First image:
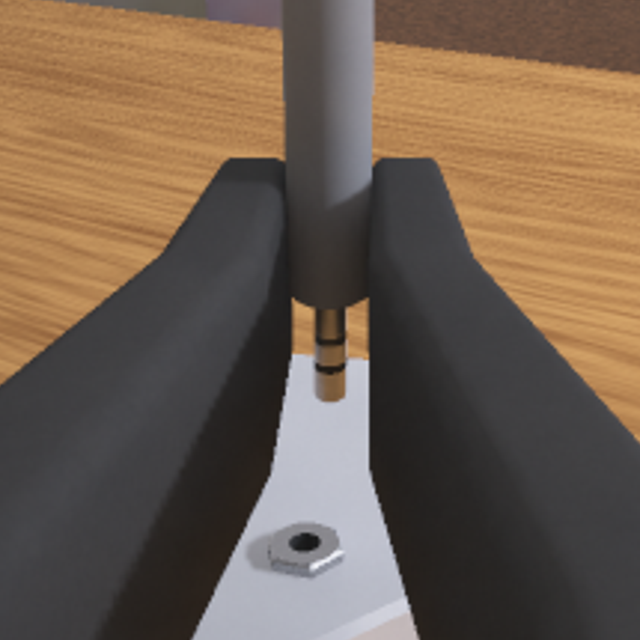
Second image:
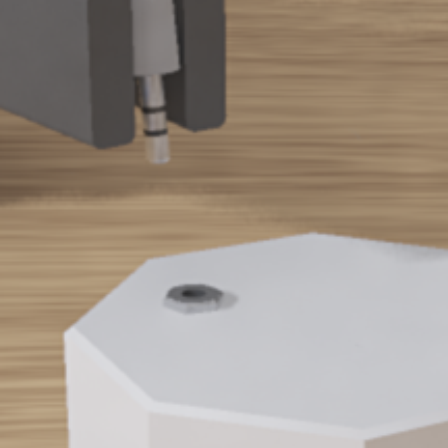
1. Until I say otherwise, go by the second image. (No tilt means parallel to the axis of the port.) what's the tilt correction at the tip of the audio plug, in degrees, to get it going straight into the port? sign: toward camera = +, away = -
-5°
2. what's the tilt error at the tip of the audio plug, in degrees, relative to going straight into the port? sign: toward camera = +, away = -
+5°
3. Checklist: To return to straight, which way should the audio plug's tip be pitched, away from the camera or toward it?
The tip should be pitched 5° away from the camera.
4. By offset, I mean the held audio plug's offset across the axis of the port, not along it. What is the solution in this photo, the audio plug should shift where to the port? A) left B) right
B
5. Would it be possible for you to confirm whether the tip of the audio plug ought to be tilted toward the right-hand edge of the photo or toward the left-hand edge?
It ought to be tilted toward the left-hand edge.
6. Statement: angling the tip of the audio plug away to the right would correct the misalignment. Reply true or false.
false
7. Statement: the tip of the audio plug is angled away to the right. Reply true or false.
true
